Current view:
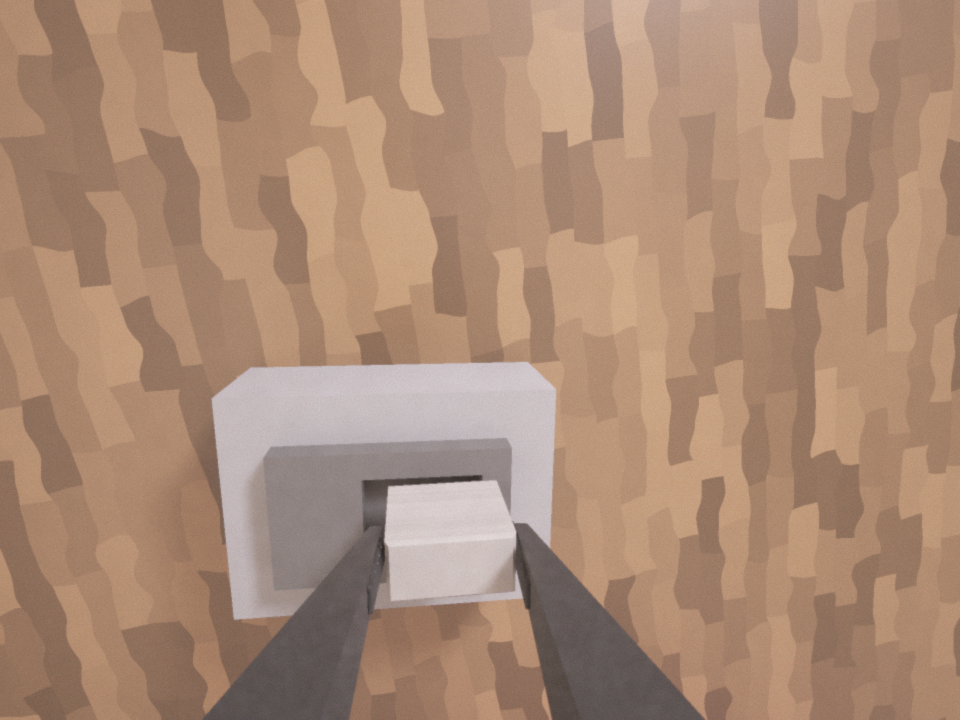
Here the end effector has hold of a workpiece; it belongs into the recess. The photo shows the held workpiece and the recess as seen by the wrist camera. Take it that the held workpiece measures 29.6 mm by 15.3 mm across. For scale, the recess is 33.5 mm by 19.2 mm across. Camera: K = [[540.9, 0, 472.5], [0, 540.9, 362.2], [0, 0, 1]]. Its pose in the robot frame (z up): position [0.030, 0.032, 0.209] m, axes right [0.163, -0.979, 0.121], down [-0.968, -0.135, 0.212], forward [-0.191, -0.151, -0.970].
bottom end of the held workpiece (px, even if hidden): (443, 507)
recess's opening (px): (423, 509)
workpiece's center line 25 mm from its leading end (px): (450, 557)
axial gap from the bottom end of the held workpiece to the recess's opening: 2.1 mm
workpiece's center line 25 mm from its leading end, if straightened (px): (450, 557)
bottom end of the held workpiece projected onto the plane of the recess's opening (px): (442, 504)
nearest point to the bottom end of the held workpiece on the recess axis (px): (423, 512)

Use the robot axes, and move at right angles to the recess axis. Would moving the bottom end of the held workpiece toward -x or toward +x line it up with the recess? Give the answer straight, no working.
-x

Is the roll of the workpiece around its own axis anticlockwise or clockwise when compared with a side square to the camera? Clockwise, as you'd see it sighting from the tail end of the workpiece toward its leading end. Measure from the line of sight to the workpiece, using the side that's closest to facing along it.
clockwise

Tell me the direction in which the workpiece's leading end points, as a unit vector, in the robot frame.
[0.00, 0.00, -1.00]

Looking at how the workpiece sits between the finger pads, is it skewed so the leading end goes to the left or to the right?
left

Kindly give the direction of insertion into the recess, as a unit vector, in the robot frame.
[0.00, 0.00, -1.00]

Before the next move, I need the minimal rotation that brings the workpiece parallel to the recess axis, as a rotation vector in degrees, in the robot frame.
[0, 0, 0]

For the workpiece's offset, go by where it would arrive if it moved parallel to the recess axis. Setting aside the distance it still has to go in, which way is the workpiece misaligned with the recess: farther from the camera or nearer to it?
Nearer

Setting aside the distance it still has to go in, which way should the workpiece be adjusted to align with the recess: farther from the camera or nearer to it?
Farther

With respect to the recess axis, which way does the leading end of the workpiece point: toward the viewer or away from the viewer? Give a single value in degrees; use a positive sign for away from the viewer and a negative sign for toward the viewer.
0
